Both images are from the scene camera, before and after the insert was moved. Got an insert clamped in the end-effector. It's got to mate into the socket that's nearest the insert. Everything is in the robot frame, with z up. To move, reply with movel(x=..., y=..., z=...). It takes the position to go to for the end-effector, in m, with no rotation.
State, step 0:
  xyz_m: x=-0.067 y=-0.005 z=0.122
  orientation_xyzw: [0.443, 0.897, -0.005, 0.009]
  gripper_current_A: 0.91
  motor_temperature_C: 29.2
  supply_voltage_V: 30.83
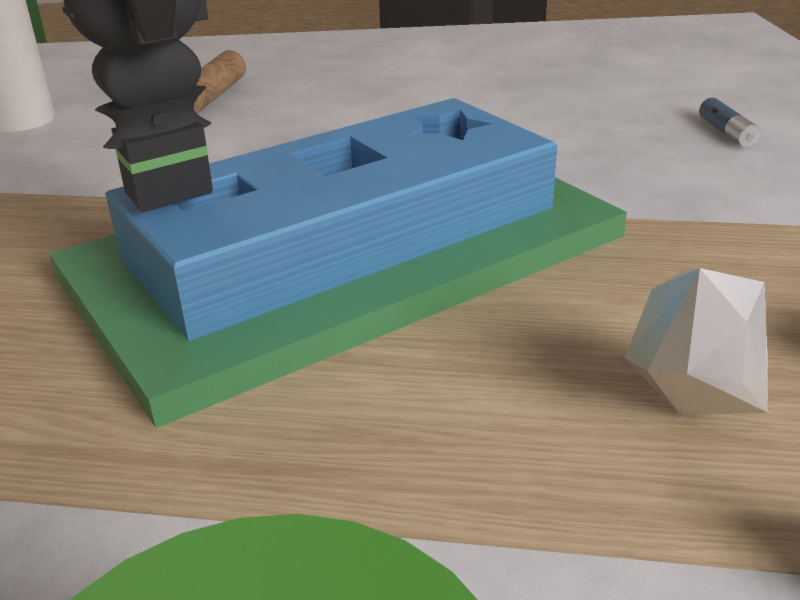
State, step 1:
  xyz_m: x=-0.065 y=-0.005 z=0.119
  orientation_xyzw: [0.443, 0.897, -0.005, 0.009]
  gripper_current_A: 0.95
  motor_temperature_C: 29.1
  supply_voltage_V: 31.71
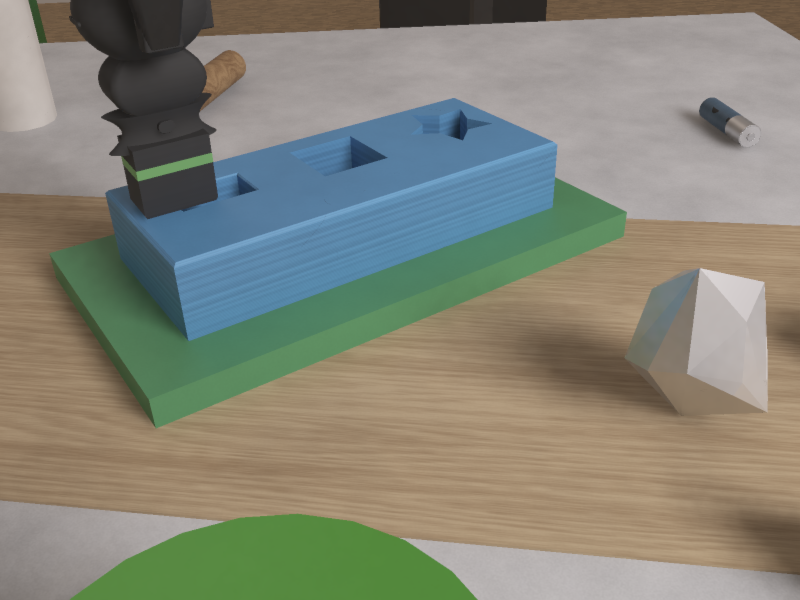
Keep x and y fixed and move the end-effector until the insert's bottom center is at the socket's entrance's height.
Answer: movel(x=-0.065, y=-0.005, z=0.118)

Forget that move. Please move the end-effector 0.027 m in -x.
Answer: movel(x=-0.092, y=-0.005, z=0.119)
